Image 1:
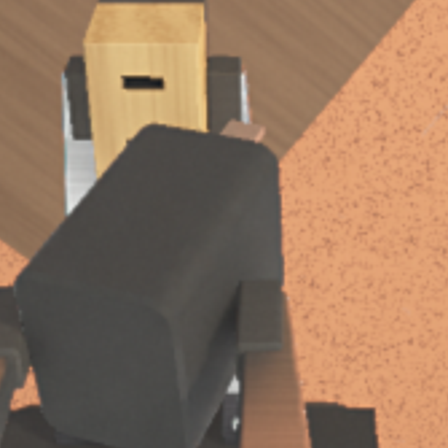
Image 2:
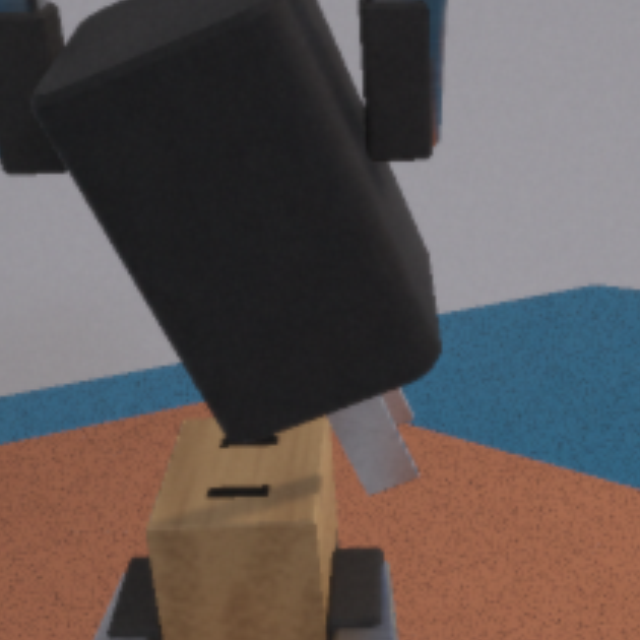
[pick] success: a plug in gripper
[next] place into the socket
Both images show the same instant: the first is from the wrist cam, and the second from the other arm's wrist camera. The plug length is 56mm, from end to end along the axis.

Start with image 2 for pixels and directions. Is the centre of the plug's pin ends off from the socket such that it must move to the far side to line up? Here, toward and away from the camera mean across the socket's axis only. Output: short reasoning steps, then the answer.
Image 2: tip at [392, 455], socket at [244, 465]
Image 1: tip at [250, 155], socket at [145, 115]
Let g be the gap along the axis, d the offset away from image 2's camera, and s the offset to the right in image 2
s ≈ 18.1 mm
In image 2 it looks -0.8 mm out along the axis: 0.87 g + 0.48 d - 0.03 s = -0.8
In image 1 it looks 2.9 mm out along the axis: 0.48 g - 0.82 d - 0.3 s = 2.9
Solving: g = 4.0 mm, d = -7.8 mm
Final answer: yes
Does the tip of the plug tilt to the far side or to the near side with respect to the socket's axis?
far side
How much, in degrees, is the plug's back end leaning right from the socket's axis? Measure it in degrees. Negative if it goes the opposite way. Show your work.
Tip at [392, 455]
50 mm back along its center line: [197, 70]
If it were straight, that would be at [369, 25]
The difference has a component of 175.7 px left
At about 10.05 px/mm, that's 175.7 / 10.05 = 17.5 mm
Its back end leans asin(17.5 / 50) = 20° that way, so its tip points right
Final answer: -20
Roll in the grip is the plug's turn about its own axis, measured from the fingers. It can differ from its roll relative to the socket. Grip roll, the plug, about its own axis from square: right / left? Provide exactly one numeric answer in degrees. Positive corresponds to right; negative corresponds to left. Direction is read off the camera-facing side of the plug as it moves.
1
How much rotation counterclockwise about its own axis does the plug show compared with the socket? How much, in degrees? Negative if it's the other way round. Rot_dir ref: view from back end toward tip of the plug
2
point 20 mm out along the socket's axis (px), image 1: [132, 173]
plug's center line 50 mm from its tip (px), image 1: [124, 343]
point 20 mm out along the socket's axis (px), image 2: [226, 318]
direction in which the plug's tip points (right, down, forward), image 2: [0.35, 0.77, 0.53]
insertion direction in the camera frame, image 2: [0.02, 0.88, 0.47]
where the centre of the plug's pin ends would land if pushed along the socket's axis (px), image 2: [394, 483]
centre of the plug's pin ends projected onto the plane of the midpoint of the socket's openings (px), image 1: [250, 144]
